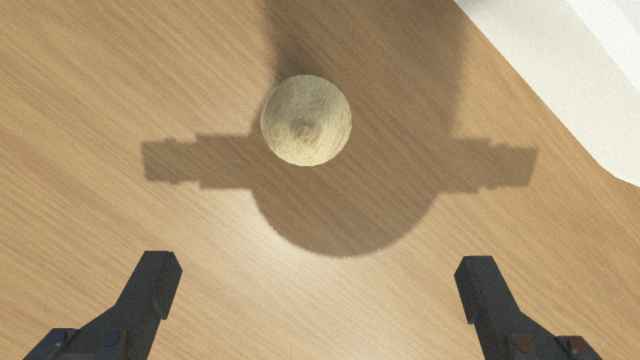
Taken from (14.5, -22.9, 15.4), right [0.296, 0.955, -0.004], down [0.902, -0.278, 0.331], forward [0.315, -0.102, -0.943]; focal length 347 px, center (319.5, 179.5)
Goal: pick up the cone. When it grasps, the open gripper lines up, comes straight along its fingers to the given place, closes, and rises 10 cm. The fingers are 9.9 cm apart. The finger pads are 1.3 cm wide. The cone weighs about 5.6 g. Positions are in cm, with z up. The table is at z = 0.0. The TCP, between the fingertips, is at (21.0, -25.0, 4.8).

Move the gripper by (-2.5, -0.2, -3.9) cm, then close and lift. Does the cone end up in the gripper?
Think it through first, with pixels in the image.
Open fingertips: (184, 167) and (410, 170)
Their height above the table: 0.9 cm
Way in: clear.
Between the pads: nothing. They close 0.3 cm short of it.
Answer: No
